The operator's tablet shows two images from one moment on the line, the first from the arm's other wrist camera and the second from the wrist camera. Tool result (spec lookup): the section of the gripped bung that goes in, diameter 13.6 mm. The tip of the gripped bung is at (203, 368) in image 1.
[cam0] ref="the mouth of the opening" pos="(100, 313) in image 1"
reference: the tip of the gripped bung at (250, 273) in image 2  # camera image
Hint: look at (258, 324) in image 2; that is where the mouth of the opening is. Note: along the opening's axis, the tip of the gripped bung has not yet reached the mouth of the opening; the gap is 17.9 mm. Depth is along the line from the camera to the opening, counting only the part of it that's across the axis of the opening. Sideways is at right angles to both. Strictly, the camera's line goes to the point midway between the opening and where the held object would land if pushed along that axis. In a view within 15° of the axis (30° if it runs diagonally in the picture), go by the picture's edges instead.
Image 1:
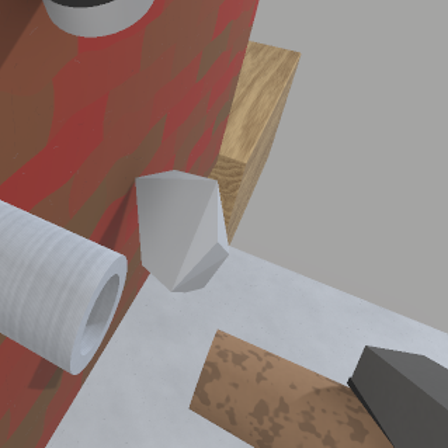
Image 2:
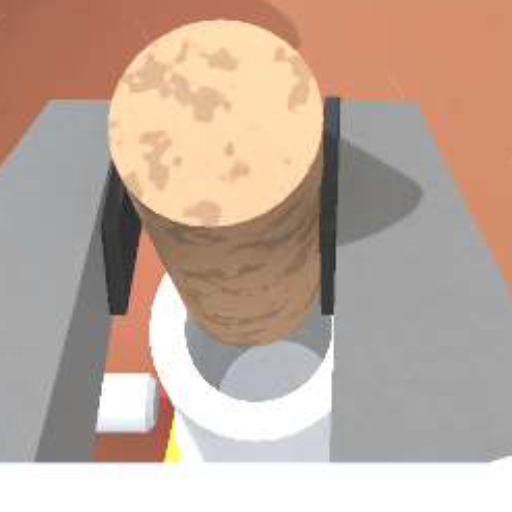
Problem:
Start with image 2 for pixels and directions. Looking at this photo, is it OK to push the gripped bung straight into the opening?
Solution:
Yes. It's lined up and straight, so slide it straight in.
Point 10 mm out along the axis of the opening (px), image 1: (156, 342)
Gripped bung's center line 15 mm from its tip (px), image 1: (305, 420)
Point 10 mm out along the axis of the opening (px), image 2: (252, 297)
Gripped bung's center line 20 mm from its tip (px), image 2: (234, 203)
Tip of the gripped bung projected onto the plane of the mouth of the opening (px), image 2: (262, 323)
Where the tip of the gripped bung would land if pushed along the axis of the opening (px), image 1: (100, 315)
